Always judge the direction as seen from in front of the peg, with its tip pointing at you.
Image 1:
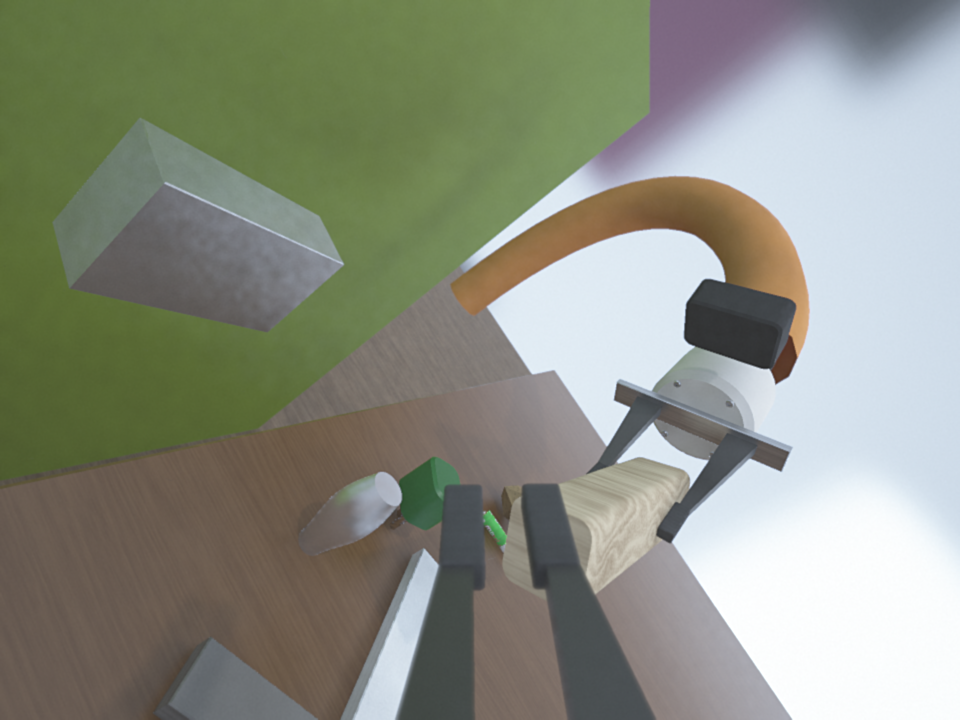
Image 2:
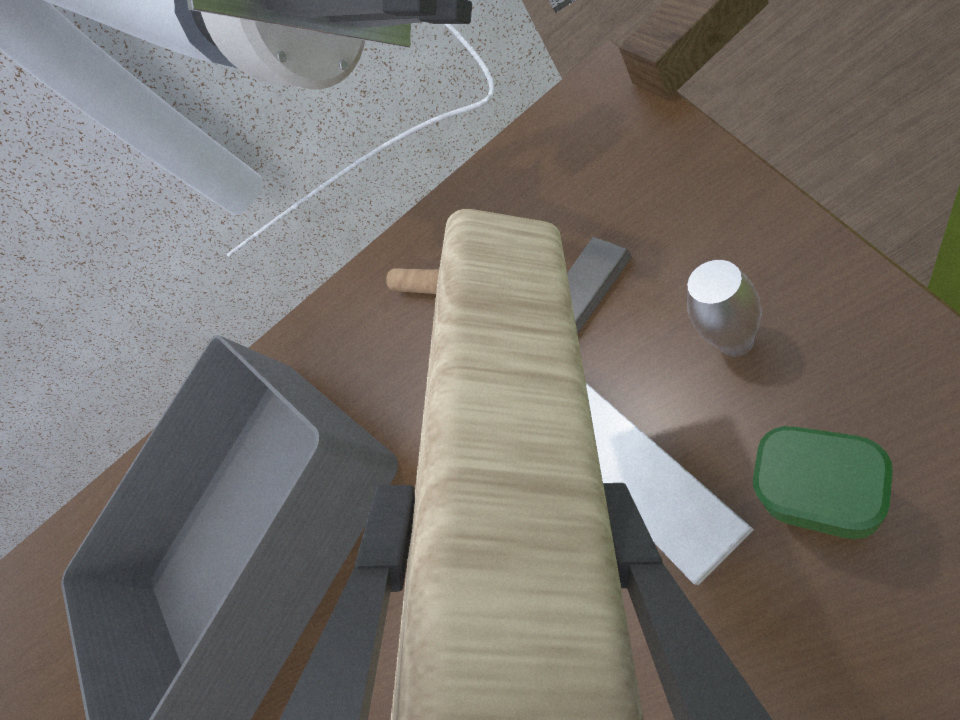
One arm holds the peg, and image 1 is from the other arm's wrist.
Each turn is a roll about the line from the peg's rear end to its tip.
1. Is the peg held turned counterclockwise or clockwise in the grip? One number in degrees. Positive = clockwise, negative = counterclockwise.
-10

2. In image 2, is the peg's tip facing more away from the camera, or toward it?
Away

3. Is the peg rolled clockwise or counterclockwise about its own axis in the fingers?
Counterclockwise
